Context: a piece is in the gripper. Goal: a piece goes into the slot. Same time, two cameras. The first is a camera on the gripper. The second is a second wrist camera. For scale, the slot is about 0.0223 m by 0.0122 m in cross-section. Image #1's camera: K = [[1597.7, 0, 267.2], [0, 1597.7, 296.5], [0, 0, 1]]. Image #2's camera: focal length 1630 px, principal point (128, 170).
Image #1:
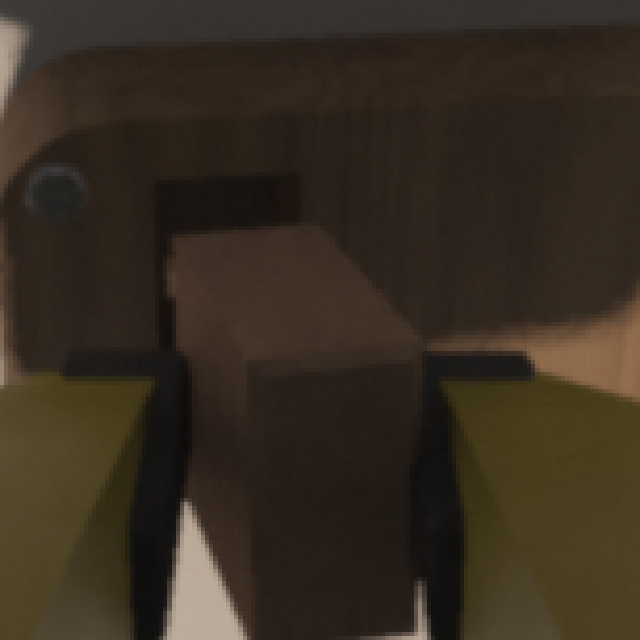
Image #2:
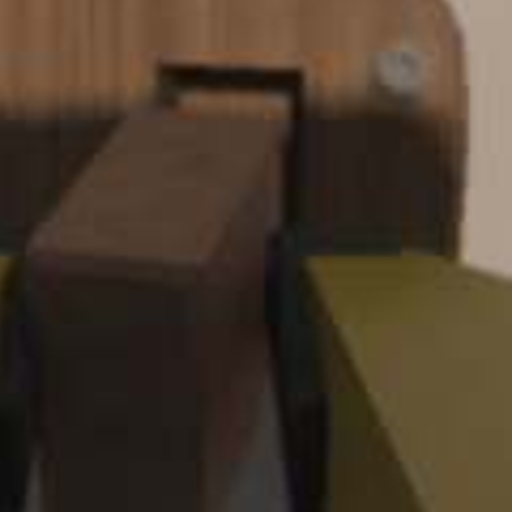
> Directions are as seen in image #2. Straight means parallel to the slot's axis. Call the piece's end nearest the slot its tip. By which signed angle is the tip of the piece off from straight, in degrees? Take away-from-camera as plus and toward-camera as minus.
-7°
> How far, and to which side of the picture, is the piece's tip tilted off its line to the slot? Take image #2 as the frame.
3° to the right
